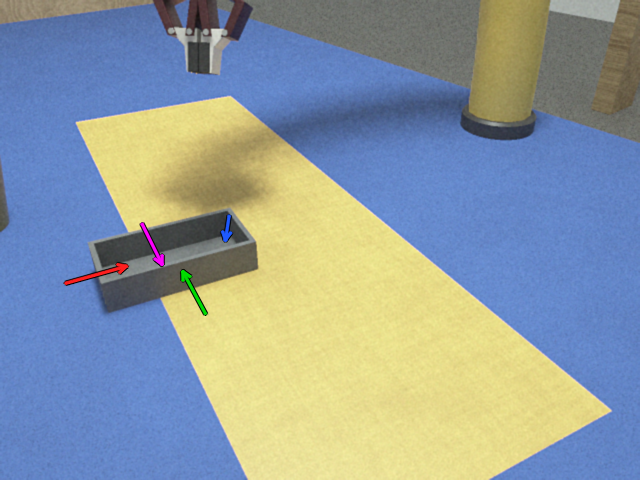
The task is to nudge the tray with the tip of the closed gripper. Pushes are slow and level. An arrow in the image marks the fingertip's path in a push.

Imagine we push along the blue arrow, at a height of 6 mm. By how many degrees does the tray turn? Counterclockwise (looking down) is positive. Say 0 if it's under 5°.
-15

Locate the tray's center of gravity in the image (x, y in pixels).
(175, 259)
